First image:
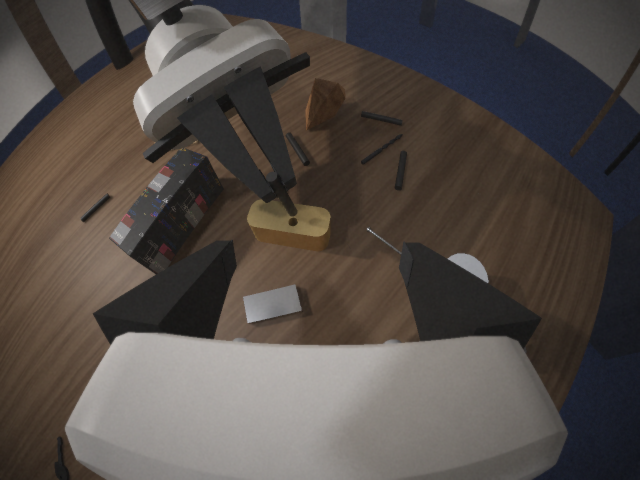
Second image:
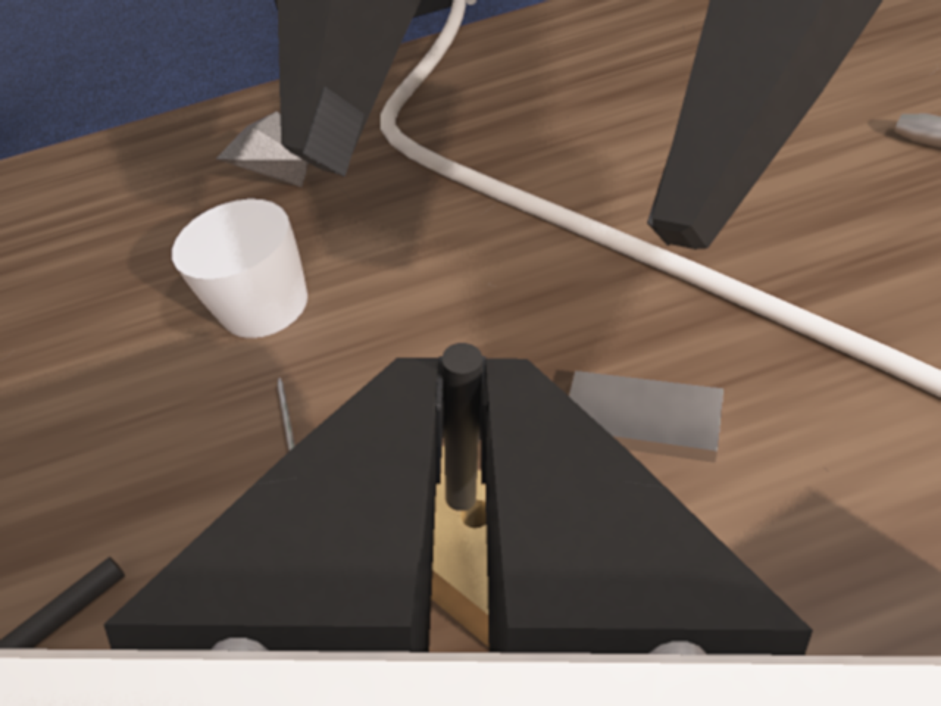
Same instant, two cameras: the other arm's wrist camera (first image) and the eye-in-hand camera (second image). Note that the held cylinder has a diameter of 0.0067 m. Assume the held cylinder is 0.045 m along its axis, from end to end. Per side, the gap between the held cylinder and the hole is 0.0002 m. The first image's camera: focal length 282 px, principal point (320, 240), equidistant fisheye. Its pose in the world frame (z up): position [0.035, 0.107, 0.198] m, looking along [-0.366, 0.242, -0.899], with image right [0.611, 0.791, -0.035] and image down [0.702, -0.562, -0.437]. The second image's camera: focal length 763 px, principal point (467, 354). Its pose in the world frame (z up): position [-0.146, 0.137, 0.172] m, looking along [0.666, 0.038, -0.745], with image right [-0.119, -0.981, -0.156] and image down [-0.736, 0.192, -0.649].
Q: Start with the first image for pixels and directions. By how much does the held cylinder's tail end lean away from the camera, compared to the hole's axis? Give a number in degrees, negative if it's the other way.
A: -3

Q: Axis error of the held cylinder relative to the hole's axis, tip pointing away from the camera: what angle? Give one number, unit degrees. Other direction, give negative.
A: 3

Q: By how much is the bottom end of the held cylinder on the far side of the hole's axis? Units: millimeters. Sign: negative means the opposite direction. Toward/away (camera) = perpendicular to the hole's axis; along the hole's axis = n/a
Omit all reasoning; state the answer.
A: 1.8

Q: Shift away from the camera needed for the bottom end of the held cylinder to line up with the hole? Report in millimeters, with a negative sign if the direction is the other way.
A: -1.8

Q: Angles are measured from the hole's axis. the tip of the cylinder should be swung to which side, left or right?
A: left
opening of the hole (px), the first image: (293, 221)
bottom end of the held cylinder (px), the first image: (292, 212)
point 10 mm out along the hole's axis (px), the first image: (291, 214)
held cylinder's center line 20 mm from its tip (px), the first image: (284, 198)
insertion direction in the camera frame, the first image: [0.04, 0.44, 0.90]
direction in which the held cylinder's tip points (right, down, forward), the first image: [0.18, 0.36, 0.92]
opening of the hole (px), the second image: (476, 513)
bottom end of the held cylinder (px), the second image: (460, 497)
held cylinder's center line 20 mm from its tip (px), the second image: (461, 443)
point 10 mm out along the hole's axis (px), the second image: (469, 490)
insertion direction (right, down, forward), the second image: [0.16, 0.65, 0.74]
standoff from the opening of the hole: 9.8 mm
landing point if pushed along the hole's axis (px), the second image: (468, 520)
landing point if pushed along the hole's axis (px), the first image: (294, 219)
